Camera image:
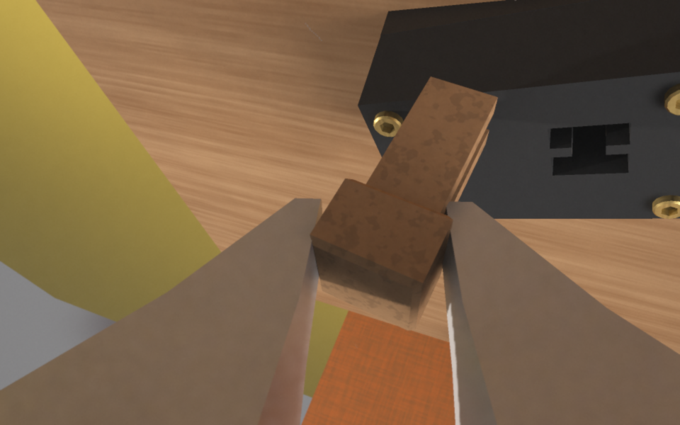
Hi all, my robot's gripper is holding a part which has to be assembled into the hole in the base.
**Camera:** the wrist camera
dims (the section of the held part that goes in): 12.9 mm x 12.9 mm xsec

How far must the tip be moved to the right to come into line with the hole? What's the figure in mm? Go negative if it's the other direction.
+24.8

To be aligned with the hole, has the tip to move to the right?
yes

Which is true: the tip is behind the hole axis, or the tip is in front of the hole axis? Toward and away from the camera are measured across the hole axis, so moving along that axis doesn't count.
in front

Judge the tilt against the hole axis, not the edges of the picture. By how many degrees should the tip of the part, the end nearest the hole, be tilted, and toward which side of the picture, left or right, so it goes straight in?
13° to the left

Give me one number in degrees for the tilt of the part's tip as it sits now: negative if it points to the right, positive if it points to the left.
-13°

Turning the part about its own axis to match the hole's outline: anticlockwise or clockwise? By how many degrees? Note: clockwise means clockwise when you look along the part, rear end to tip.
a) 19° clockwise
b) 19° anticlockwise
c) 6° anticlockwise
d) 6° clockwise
b

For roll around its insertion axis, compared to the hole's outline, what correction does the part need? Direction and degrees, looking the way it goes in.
Counterclockwise 19°

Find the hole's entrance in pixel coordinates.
(588, 151)

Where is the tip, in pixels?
(460, 109)

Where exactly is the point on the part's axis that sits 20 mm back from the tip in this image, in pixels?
(419, 185)

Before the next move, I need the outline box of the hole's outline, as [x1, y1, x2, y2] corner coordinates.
[548, 123, 630, 175]

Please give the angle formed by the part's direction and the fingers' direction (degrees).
32

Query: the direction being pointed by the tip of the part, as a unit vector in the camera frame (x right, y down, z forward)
[0.46, -0.76, 0.46]

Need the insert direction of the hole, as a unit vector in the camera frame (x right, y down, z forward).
[0.25, -0.81, 0.53]

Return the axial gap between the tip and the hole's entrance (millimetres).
3.3

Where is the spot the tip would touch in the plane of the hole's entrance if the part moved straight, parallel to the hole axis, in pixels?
(462, 97)

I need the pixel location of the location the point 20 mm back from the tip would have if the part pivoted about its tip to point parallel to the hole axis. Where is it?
(444, 191)
